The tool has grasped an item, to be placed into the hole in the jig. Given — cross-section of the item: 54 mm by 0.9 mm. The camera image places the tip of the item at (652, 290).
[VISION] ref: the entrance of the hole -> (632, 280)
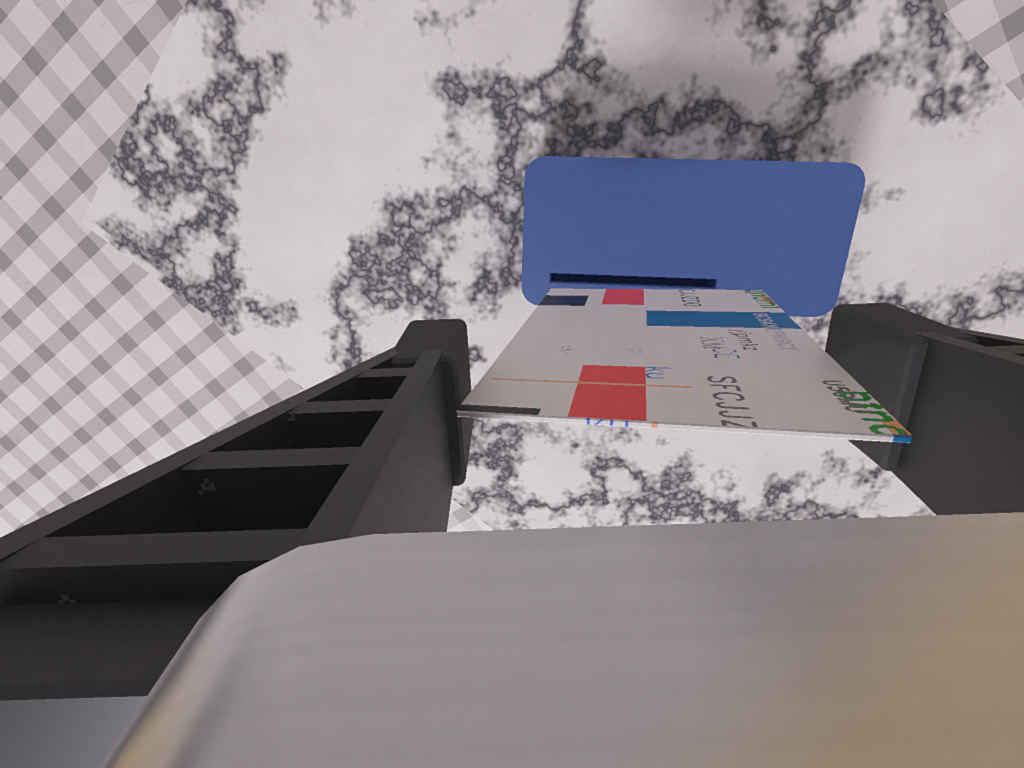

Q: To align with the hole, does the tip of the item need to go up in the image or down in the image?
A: Down
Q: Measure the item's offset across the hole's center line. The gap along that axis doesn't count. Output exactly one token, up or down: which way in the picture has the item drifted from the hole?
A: up
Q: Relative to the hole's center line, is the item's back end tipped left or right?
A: Left
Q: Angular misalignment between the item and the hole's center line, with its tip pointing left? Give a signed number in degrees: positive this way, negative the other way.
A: -7
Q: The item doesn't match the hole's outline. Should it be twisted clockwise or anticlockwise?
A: clockwise
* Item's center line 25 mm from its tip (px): (654, 312)
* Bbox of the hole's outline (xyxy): [550, 273, 716, 287]
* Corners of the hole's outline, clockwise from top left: (550, 273), (716, 279), (715, 287), (550, 281)
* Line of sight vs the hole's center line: 13 degrees
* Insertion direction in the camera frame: [0.09, -0.37, 0.93]
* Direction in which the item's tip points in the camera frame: [0.21, -0.35, 0.91]
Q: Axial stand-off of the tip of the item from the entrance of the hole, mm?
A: Can't tell exactly from nearly end-on: probably 26 to 47 mm. A look from the side would settle it.
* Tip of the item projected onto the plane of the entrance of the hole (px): (633, 263)
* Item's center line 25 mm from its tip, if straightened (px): (668, 314)
